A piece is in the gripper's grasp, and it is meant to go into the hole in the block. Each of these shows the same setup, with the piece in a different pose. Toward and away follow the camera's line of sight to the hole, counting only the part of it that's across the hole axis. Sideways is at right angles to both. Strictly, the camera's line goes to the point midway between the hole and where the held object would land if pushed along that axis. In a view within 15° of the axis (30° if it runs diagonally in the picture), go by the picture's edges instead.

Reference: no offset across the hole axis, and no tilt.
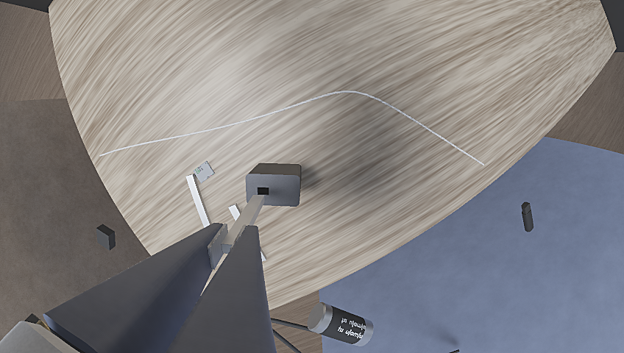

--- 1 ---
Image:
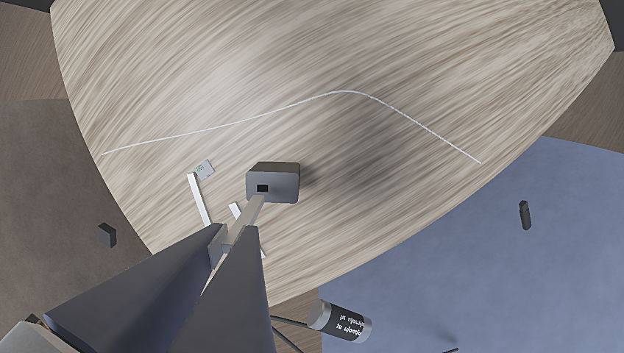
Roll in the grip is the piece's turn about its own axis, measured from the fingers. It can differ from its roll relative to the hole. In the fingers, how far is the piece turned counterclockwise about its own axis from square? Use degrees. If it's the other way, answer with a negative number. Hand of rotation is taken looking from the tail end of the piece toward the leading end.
0
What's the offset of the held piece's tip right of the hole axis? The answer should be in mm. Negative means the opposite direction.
+1.3
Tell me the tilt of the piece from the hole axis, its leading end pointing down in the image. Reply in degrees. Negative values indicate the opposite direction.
0
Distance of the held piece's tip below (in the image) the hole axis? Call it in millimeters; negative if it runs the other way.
+0.9
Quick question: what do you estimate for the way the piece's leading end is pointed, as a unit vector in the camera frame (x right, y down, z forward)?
[-0.02, -0.24, 0.97]

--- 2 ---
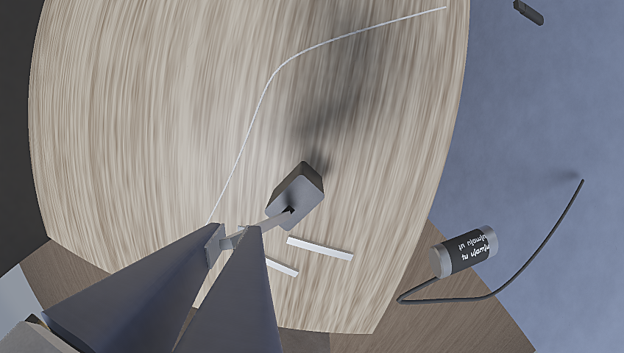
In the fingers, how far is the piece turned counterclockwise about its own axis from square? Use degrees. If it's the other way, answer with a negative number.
+19
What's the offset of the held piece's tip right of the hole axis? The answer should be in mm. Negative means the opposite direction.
-1.1
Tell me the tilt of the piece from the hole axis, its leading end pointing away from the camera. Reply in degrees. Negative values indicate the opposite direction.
+10
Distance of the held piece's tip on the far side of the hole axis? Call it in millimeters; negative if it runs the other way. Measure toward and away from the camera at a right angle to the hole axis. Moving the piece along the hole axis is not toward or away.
-1.9
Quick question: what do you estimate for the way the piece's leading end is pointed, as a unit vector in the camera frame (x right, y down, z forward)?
[0.29, -0.04, 0.96]

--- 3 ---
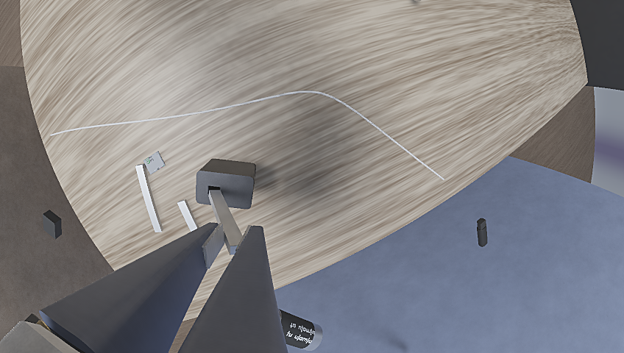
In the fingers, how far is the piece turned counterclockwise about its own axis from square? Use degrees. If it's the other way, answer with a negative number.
-10
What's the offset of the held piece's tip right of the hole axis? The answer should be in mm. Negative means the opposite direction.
+1.7
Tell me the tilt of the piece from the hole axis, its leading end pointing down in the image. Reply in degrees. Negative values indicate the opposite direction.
-4
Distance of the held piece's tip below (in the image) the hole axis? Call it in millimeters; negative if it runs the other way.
+0.3
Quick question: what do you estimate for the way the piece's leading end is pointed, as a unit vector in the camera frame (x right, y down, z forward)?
[-0.50, -0.30, 0.81]

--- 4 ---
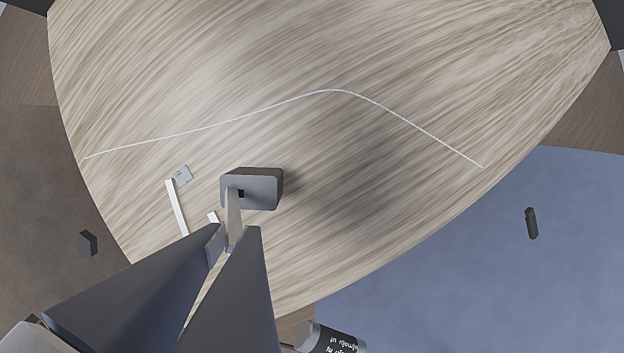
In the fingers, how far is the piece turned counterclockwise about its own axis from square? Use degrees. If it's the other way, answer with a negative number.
-27
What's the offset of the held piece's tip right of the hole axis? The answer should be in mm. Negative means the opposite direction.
-4.1
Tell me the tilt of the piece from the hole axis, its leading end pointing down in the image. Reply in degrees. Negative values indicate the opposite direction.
-11
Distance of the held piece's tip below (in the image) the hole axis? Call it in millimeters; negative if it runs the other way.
-2.8
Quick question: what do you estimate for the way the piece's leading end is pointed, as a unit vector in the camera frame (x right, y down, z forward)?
[-0.32, -0.34, 0.88]

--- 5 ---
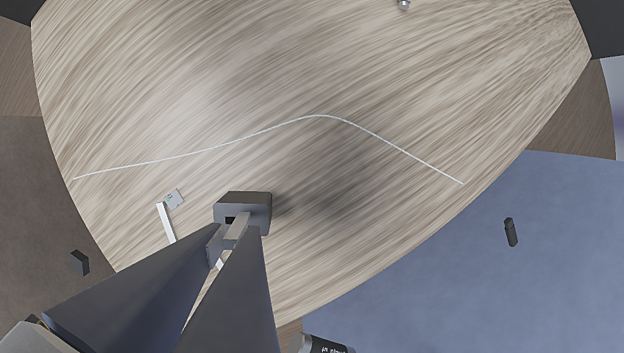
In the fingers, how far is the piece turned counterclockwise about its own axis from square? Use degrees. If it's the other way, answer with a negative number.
+1
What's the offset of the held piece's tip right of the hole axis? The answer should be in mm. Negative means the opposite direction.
+12.3
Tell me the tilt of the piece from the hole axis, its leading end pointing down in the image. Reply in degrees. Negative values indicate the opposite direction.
+6
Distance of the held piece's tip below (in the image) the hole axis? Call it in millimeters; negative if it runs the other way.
-5.6
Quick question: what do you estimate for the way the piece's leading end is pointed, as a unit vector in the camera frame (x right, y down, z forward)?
[-0.19, -0.03, 0.98]

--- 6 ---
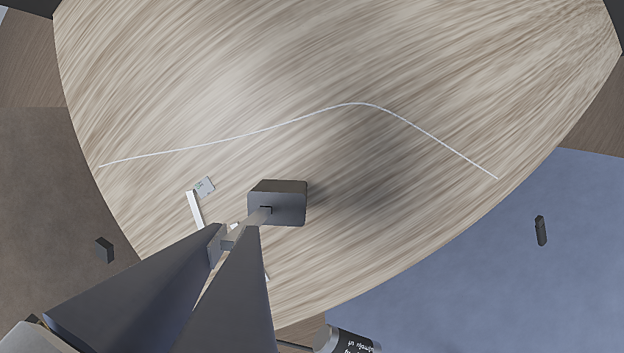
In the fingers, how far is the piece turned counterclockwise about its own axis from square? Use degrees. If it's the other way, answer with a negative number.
0
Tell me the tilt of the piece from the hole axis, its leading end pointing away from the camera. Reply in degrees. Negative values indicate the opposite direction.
+3
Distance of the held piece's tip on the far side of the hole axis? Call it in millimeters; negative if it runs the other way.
-0.1
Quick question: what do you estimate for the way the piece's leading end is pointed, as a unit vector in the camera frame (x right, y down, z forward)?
[0.05, -0.09, 0.99]

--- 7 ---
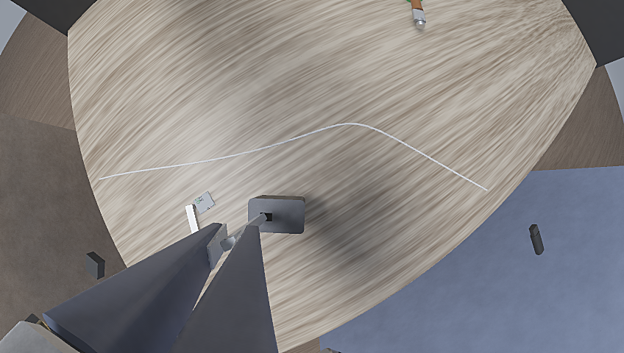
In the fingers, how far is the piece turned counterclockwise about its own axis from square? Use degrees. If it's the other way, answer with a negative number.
+29
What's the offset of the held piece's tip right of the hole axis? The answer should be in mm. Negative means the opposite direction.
-3.2
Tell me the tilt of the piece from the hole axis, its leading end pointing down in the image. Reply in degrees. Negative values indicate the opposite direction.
-1
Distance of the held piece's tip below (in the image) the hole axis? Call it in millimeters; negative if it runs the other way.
+0.1
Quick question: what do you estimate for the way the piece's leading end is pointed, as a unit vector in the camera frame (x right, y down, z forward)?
[0.00, 0.00, 1.00]
